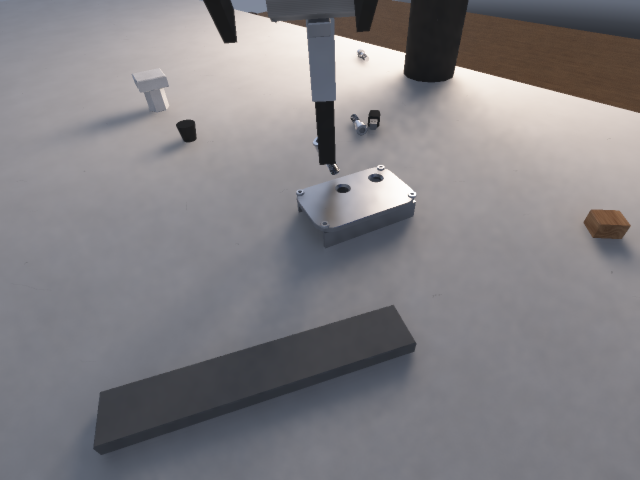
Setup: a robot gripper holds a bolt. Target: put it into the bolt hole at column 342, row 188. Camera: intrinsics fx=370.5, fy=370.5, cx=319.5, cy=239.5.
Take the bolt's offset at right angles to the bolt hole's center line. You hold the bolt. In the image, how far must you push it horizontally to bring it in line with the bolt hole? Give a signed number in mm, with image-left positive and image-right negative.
-6.1 mm
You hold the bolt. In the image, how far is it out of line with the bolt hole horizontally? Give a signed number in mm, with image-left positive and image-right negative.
+6.1 mm
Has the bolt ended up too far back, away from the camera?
Yes
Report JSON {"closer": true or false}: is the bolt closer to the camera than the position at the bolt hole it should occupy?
{"closer": false}
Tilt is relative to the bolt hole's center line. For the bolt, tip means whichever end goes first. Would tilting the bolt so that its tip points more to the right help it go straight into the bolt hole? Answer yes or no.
no
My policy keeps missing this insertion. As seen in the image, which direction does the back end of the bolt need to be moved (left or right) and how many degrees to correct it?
Right, 19.8 degrees
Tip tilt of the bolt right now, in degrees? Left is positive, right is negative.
-19.8°
